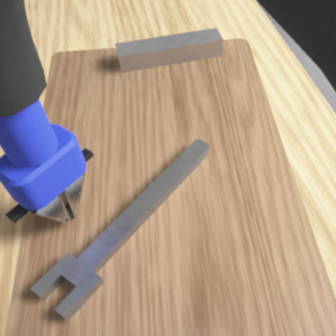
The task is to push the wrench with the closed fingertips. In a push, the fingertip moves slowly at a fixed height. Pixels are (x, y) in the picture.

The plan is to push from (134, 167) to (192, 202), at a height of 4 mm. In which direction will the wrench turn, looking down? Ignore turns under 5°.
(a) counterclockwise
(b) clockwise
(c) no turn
b
